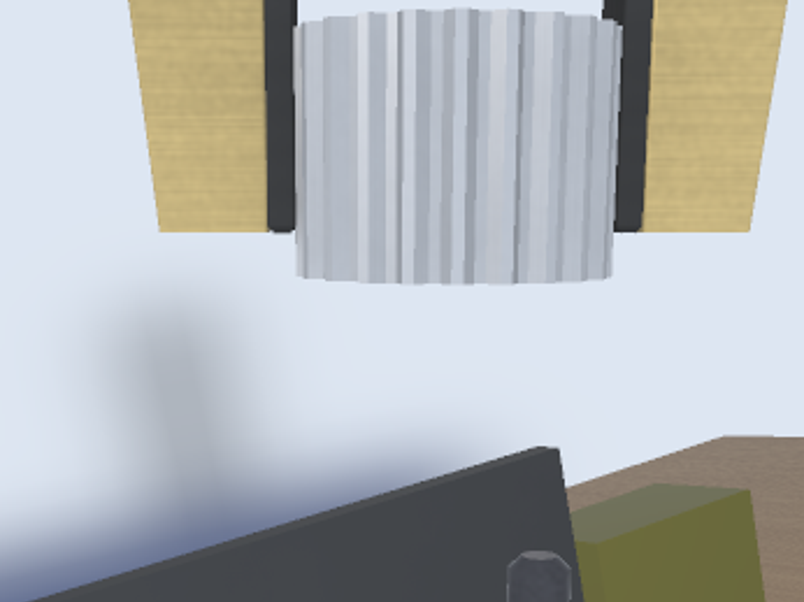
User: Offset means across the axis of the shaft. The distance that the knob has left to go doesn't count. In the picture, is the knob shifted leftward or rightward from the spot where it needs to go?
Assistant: It's shifted leftward.
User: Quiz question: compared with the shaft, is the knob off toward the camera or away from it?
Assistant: Toward it
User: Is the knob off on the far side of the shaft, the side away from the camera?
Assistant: No
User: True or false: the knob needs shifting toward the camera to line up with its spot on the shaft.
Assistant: False
